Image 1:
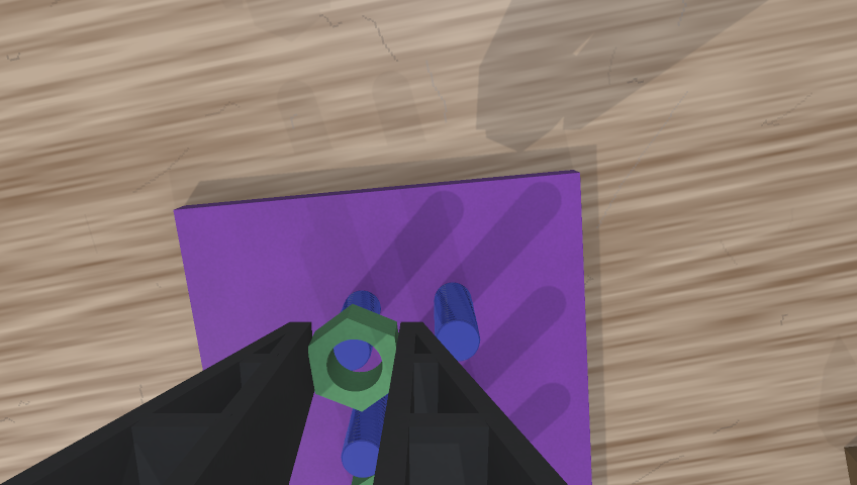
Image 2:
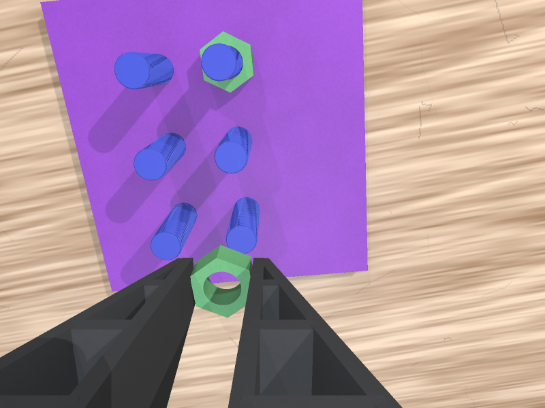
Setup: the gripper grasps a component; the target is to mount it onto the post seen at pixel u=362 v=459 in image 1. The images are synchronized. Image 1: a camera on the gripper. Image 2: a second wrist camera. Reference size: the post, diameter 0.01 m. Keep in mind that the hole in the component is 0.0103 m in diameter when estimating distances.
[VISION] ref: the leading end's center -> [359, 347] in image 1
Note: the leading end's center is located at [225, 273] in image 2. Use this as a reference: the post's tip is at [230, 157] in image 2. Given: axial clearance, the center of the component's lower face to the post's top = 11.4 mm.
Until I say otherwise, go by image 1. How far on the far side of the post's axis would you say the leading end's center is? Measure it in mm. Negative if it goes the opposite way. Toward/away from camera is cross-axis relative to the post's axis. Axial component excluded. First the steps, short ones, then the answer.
Image 1: leading end at [359, 347], post at [362, 459]
Image 2: leading end at [225, 273], post at [230, 157]
Let g be the gap along the axis, d the offset away from image 1's camera, and s the offset to the right in image 1
s ≈ -5.6 mm
In image 1 it looks -20.2 mm out along the axis: 0.54 g + 0.84 d + 0.03 s = -20.2
In image 2 it looks 31.0 mm out along the axis: 0.24 g - 0.95 d + 0.21 s = 31.0
Solving: g = 11.2 mm, d = -31.0 mm
=> -31.0
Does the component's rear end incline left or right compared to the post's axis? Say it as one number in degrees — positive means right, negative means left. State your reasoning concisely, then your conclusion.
Leading end at [359, 347]
10 mm back along its center line: [353, 369]
If it were straight, that would be at [353, 369]
The difference has a component of 0.0 px left
At about 5.56 px/mm, that's 0.0 / 5.56 = 0.0 mm
Its rear end leans asin(0.0 / 10) = 0° that way
=> 0
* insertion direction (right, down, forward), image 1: [0.00, -0.22, 0.98]
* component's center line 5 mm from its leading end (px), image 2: [223, 282]
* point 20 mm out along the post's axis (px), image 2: [222, 175]
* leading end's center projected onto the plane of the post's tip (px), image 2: [229, 256]
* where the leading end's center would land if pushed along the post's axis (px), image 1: [365, 327]
